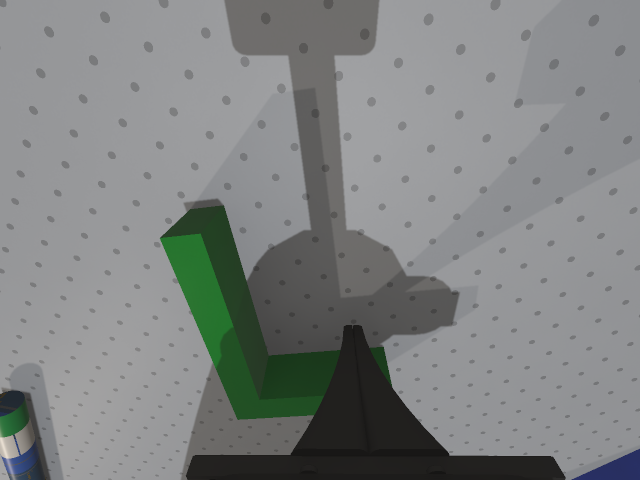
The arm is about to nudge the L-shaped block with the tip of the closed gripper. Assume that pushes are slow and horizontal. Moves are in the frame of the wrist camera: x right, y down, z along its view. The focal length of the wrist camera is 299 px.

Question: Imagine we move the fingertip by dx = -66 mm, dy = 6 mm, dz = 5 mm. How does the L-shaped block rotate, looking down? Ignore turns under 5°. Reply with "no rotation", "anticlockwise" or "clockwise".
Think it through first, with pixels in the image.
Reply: The push goes from (352, 327) to (218, 337).
In the image, it goes mostly left.
The center of mass is at (270, 346). Projected to the push's height, it's at (272, 334).
The push's line passes through the center of mass.
Pushing left, through the center of mass, slides it with almost no turn.
Answer: no rotation

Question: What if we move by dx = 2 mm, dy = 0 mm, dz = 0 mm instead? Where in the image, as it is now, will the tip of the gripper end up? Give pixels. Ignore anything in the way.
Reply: (357, 327)

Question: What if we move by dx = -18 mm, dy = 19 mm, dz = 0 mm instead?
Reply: (314, 367)

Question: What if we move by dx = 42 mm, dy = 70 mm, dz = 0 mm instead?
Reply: (440, 472)
